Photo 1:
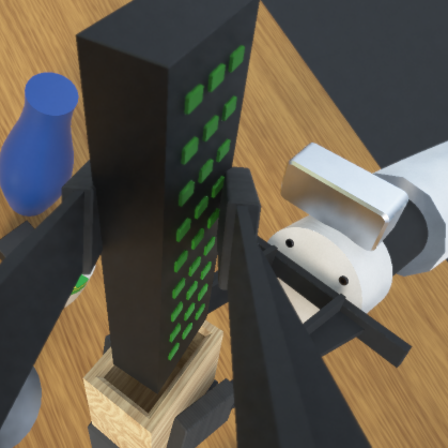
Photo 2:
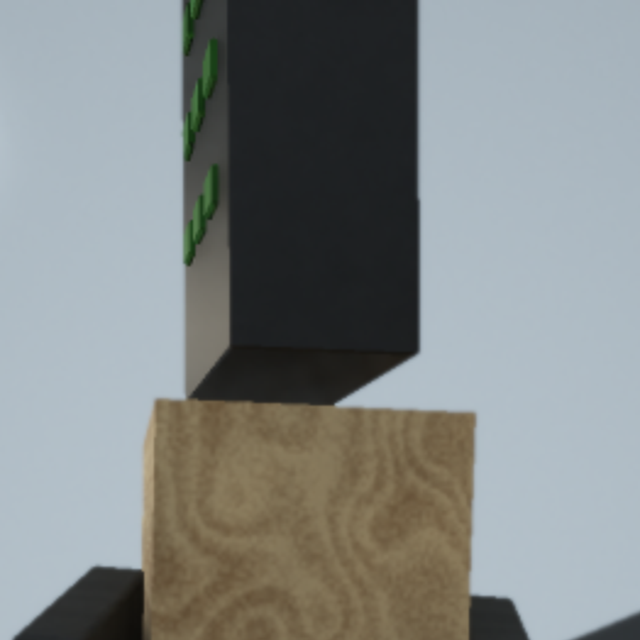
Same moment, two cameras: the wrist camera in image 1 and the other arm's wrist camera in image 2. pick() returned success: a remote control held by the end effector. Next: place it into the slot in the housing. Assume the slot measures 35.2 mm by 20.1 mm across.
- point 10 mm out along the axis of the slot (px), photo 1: (156, 339)
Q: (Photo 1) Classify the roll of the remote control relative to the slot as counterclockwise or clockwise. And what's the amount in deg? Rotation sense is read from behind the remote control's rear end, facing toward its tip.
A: counterclockwise, 4 degrees
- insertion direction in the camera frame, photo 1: [-0.01, 0.75, 0.67]
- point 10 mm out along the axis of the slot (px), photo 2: (284, 340)
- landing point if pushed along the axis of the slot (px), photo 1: (161, 347)
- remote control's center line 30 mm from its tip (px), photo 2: (286, 103)
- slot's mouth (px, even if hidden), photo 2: (282, 430)
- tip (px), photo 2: (288, 382)
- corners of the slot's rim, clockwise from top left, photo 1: (162, 305), (205, 333), (148, 411), (103, 375)
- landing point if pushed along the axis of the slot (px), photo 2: (287, 427)
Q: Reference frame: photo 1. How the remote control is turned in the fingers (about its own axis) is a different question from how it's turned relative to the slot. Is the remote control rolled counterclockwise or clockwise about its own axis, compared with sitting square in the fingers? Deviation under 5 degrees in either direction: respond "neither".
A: clockwise
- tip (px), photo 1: (161, 340)
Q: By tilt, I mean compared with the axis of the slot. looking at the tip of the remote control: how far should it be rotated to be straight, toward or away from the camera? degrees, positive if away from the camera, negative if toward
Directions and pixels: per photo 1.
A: -2°
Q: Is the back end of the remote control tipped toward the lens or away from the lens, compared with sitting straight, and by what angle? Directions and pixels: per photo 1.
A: Toward the lens, 2°
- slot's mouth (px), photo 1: (156, 353)
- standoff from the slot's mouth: 5 mm
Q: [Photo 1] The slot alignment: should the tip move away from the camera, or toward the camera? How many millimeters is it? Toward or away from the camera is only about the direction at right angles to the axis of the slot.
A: toward, 3 mm
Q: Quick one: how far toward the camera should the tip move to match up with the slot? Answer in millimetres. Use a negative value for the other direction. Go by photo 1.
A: 3
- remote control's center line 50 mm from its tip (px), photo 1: (165, 256)
